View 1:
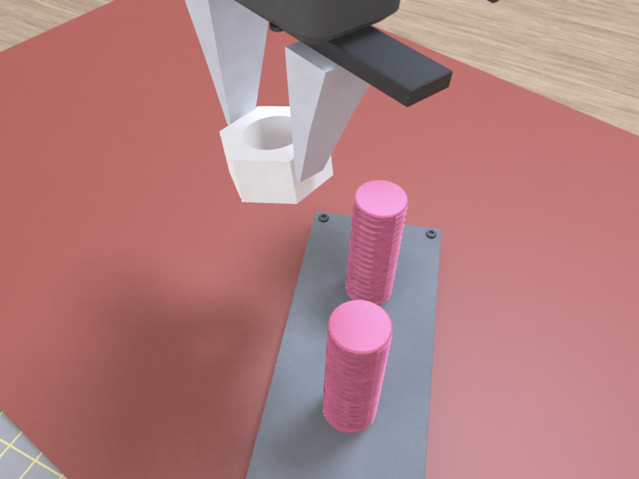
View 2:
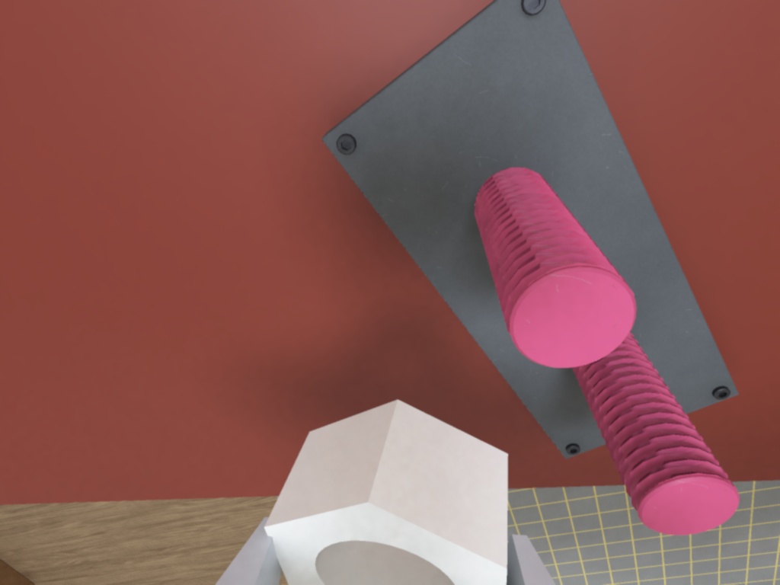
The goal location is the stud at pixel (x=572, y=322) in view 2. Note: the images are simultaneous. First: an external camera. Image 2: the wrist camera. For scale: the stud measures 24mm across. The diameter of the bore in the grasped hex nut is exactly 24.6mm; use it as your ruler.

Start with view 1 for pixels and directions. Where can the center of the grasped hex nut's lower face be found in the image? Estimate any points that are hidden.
[280, 174]
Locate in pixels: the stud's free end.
[381, 197]
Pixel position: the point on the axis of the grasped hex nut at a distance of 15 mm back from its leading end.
[275, 143]
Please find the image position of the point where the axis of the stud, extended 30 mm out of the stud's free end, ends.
[389, 142]
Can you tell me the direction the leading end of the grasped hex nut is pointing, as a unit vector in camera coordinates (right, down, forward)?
[0.10, 0.74, 0.67]
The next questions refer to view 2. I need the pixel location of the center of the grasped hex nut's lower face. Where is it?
[408, 478]
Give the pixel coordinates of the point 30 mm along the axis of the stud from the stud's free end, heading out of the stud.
[639, 454]
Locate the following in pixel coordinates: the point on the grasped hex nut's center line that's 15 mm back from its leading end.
[392, 551]
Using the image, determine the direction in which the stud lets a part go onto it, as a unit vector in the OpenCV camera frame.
[0.06, -0.51, 0.86]
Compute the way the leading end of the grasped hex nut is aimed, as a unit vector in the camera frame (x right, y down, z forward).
[0.22, -0.52, 0.82]
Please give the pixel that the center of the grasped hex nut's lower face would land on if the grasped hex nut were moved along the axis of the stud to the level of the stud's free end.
[409, 431]
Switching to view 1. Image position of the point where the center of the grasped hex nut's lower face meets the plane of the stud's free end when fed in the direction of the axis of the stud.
[281, 195]
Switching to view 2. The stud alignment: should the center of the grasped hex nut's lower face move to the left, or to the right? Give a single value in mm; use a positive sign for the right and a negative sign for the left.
36.3
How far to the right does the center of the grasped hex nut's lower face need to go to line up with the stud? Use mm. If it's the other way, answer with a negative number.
36.3
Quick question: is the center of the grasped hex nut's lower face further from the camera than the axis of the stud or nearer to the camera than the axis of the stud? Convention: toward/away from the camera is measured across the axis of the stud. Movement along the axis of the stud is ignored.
Further
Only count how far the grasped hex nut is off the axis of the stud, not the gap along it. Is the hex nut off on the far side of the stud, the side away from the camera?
Yes
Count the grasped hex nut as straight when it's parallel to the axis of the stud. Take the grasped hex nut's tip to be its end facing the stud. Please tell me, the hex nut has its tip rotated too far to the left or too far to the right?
Too far to the right.
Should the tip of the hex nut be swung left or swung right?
It should be swung left.
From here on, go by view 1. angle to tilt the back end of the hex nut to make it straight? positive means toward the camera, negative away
+6°
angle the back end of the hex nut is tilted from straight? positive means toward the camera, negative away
-6°
